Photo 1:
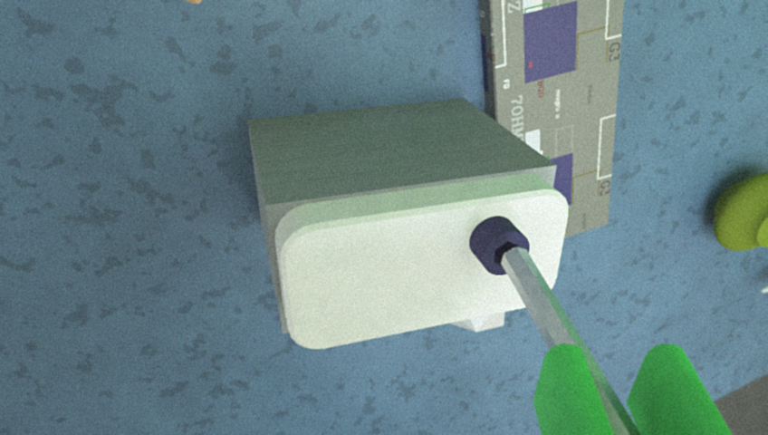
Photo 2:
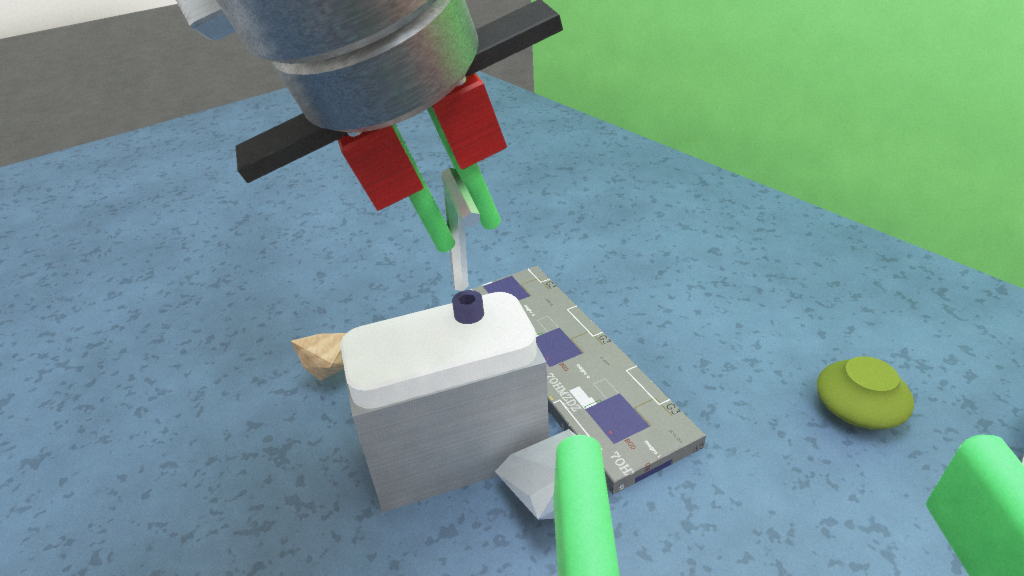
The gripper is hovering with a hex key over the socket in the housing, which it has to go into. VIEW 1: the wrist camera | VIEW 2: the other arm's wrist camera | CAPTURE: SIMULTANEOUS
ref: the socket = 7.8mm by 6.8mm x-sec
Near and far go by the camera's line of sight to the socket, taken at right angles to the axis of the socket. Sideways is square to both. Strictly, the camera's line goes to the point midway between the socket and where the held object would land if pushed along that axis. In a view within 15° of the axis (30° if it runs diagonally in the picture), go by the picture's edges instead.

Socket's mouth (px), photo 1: x=506, y=254
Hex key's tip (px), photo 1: x=513, y=255
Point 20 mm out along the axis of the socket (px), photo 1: x=547, y=301
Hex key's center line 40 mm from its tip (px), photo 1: x=601, y=404
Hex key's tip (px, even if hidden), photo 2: x=460, y=285
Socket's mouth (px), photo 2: x=467, y=299
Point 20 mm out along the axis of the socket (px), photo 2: x=462, y=261
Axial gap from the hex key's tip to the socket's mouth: 0.006 m
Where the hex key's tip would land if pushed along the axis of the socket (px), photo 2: x=461, y=295
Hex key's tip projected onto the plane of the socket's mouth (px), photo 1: x=502, y=243
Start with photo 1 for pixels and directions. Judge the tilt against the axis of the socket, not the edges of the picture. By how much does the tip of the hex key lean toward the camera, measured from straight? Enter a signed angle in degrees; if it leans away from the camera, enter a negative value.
11°
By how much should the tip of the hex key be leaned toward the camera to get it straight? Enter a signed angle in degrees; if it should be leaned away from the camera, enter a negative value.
-11°
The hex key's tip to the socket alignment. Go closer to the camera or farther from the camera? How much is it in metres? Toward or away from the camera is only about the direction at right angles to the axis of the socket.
Farther, 0.004 m
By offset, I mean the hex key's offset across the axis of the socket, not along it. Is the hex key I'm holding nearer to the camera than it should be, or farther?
It's nearer than it should be.
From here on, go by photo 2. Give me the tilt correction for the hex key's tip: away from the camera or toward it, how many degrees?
Toward the camera, 14°
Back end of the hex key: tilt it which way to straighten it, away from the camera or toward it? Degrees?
Away from the camera, 14°
